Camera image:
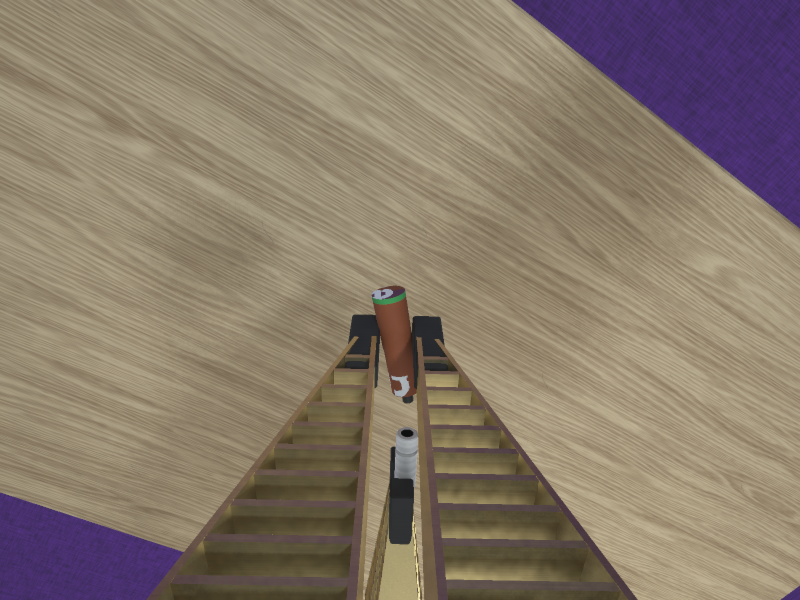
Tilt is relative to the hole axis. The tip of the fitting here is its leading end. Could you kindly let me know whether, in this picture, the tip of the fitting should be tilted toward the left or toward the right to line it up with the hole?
The tip should be tilted toward the left.
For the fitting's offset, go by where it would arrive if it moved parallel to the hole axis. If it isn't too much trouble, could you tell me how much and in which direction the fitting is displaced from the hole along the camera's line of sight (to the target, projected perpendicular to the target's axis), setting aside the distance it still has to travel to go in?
5 mm away from the camera
